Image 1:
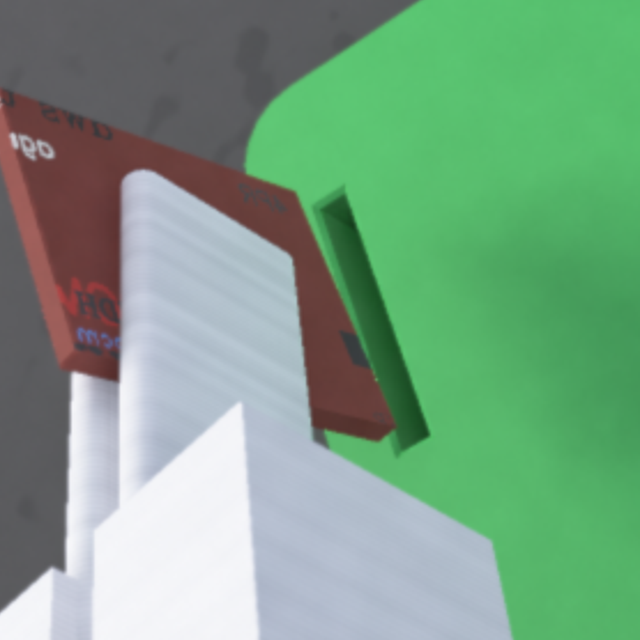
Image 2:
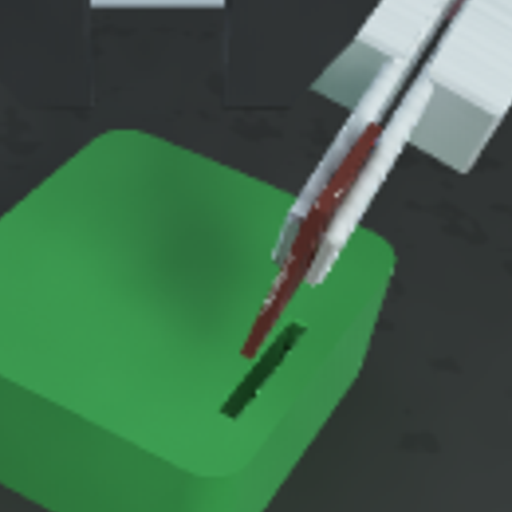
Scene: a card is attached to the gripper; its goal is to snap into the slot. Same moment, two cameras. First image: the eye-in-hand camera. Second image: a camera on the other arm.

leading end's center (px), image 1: (336, 311)
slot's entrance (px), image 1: (369, 314)
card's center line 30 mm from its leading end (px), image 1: (48, 226)
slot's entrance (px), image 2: (264, 365)
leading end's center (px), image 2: (275, 310)
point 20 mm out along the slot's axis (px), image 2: (285, 273)
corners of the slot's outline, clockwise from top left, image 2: (290, 318), (306, 325), (235, 417), (218, 408)
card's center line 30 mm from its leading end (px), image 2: (344, 174)
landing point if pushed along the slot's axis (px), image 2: (266, 349)
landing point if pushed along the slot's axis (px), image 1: (394, 341)
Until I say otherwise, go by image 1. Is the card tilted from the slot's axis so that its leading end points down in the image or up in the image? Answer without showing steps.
up
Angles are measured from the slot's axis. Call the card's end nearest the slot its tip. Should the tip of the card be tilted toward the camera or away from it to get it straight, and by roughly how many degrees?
Away from the camera, 6°
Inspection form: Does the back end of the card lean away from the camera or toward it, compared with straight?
The back end leans 6° away from the camera.
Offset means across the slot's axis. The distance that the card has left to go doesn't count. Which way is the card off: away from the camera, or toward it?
toward
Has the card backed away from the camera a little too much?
No
